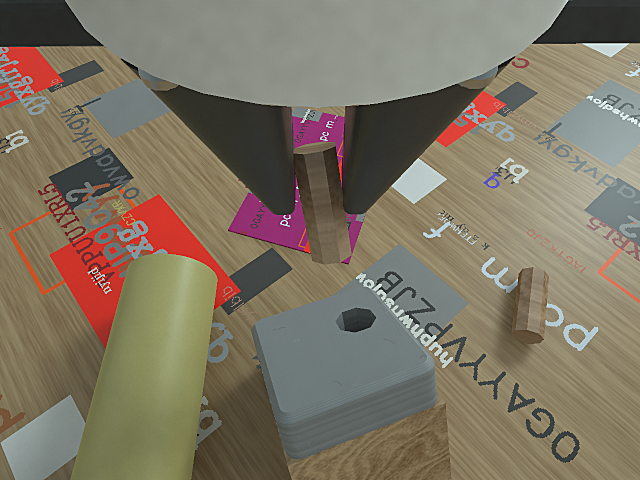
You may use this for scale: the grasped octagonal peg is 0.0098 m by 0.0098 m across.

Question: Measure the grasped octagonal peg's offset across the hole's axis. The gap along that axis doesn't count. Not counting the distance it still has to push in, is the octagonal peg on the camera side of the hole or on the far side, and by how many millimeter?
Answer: On the camera side, 9 mm.
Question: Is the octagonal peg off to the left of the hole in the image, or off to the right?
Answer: It's off to the left.
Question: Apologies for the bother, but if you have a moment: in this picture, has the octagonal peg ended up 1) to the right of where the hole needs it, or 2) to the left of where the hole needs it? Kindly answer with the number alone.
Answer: 2
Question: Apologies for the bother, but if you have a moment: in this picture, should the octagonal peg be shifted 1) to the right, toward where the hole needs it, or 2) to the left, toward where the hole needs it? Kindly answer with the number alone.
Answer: 1
